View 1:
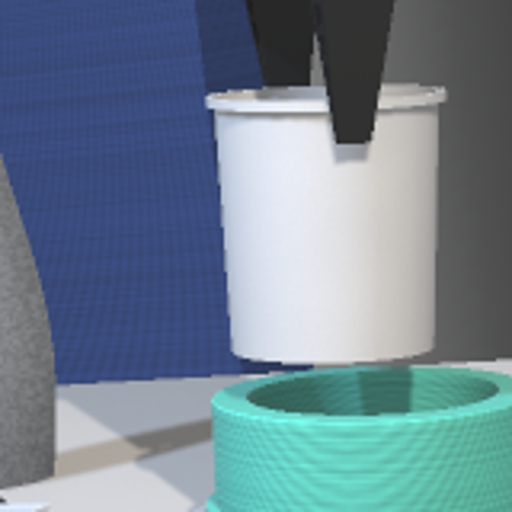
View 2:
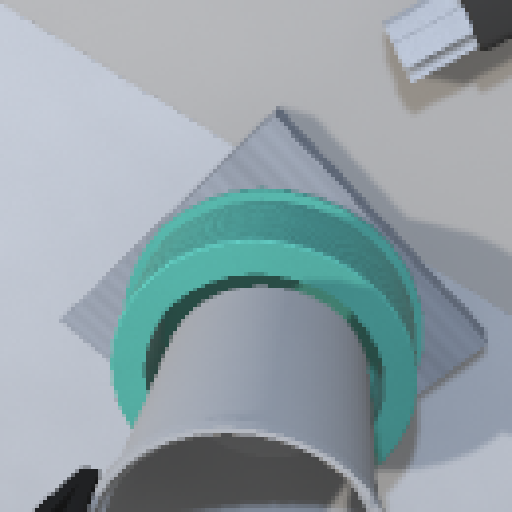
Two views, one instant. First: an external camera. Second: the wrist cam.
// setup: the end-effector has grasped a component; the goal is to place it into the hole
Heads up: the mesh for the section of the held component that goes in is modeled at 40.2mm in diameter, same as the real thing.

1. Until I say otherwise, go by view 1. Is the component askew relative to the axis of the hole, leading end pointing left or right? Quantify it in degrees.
1° left

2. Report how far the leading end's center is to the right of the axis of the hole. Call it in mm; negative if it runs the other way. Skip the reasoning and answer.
-8

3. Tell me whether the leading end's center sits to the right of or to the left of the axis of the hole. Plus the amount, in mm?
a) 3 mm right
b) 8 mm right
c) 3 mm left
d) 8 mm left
d

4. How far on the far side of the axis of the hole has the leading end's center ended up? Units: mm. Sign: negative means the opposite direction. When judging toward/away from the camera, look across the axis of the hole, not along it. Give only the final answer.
-2

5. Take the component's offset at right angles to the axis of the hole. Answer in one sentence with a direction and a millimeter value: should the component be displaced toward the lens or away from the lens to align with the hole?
It should be displaced 2 mm away from the lens.
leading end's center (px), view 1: [332, 348]
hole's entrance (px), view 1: [372, 392]
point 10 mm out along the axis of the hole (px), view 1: [370, 343]
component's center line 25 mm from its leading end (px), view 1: [329, 224]
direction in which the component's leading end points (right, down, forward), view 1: [0.04, 0.99, 0.10]
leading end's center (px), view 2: [268, 377]
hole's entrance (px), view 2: [265, 384]
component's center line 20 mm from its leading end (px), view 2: [258, 435]
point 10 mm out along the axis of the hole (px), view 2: [260, 409]
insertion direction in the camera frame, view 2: [0.00, -0.57, 0.82]
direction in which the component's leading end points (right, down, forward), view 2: [-0.01, -0.58, 0.81]
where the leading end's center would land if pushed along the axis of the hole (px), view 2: [272, 353]
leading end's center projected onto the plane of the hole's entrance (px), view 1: [334, 395]
